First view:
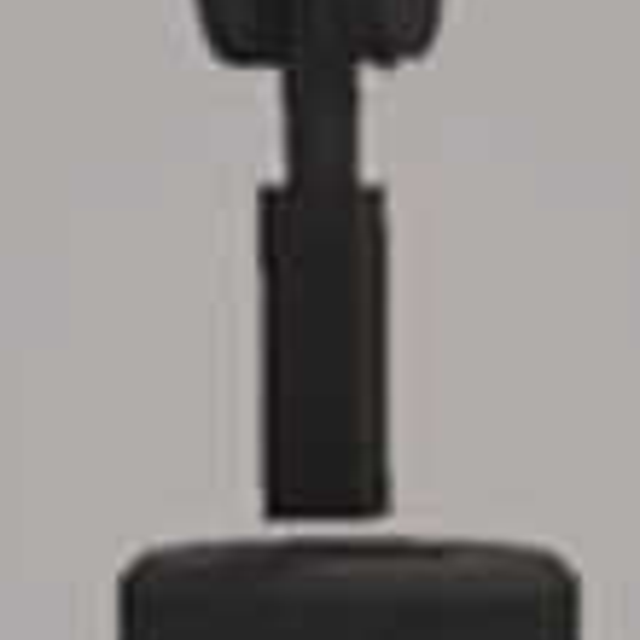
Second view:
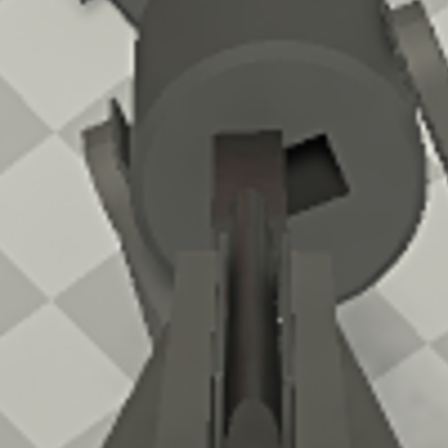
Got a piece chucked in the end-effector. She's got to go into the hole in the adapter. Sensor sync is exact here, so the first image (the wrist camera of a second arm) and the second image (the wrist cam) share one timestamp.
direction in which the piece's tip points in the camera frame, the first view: [0.01, 1.00, 0.04]
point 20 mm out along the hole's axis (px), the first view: (392, 217)
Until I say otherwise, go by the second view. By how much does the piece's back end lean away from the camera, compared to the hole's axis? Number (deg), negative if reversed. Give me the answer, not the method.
-1
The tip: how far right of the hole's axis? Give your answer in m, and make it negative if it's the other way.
-0.0049
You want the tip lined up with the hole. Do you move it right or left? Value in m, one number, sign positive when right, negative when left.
+0.0049
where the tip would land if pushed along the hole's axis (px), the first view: (326, 547)
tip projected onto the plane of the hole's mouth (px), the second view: (249, 155)
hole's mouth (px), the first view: (392, 553)
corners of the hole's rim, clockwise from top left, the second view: (258, 158), (325, 132), (351, 193), (285, 218)
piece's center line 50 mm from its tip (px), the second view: (253, 422)
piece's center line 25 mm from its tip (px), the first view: (321, 107)
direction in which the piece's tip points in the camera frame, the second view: [0.00, -0.33, 0.94]
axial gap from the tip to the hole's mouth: 0.0016 m
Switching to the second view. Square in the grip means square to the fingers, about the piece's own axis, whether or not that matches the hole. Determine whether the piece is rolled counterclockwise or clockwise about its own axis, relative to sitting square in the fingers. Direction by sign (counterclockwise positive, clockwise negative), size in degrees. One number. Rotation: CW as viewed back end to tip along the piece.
+4
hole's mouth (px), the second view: (304, 175)
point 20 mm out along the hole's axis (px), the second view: (315, 269)
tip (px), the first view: (326, 521)
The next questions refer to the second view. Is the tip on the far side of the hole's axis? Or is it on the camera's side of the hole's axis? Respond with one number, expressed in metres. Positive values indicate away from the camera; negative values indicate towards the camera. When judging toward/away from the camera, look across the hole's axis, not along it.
-0.0025
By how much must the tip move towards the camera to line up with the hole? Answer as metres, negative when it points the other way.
-0.0025
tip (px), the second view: (249, 162)
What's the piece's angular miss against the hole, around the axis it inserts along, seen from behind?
19 degrees clockwise
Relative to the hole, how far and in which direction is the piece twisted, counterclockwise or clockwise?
It's twisted 19° clockwise.
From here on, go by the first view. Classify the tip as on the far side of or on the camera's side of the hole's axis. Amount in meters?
far side, 0.0038 m
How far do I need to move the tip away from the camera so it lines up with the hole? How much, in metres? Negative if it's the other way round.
-0.0038
